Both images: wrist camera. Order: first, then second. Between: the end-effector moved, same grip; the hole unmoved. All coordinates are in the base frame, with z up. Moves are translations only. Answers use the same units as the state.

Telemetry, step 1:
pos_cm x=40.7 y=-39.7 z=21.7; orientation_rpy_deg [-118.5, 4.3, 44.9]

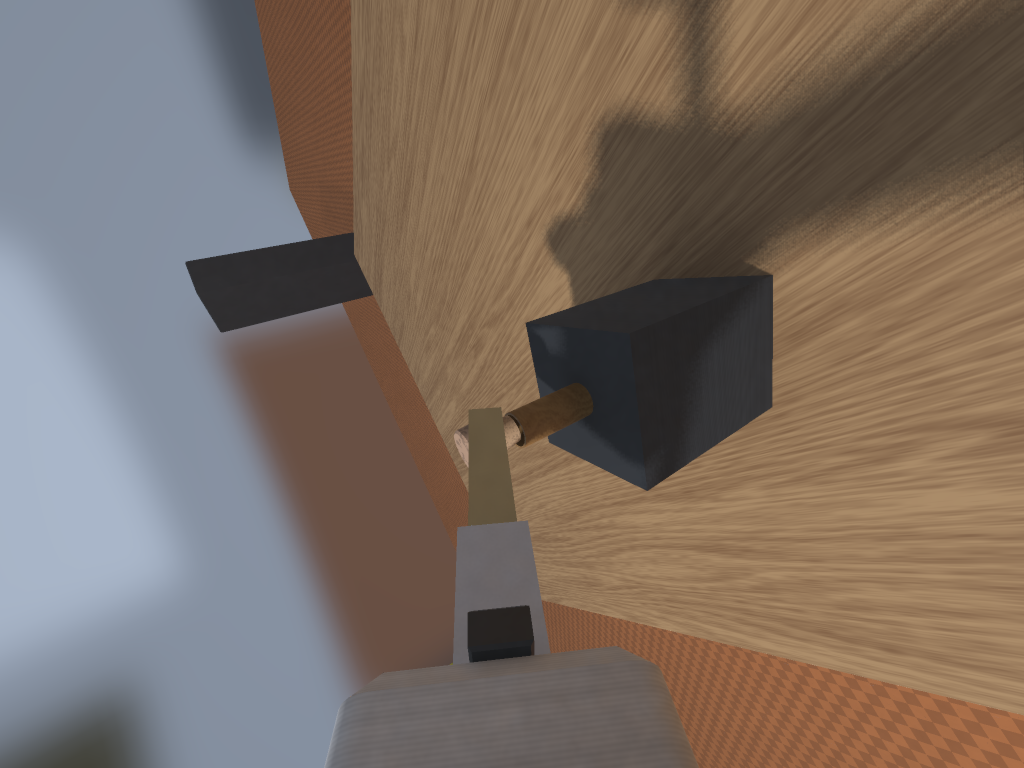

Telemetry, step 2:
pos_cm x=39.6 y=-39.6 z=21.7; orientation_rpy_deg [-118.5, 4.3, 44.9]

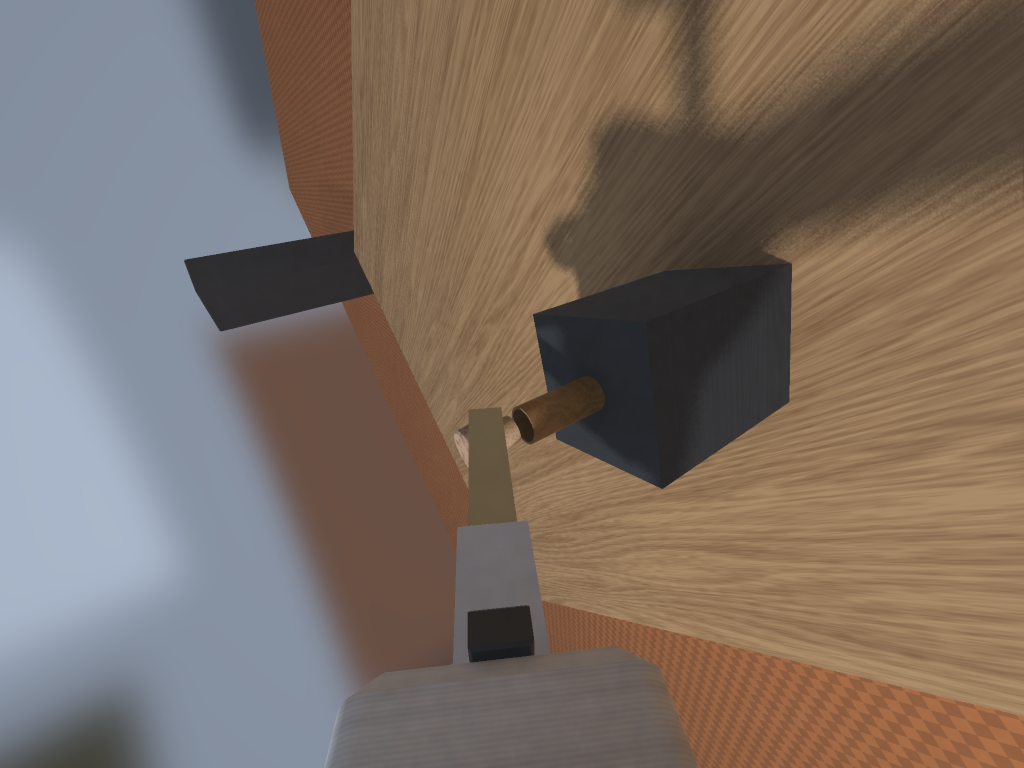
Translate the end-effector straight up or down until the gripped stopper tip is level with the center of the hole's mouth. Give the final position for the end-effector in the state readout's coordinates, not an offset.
x=39.6 y=-39.6 z=21.0

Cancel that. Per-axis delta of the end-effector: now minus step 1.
x=-1.1 y=0.1 z=0.0
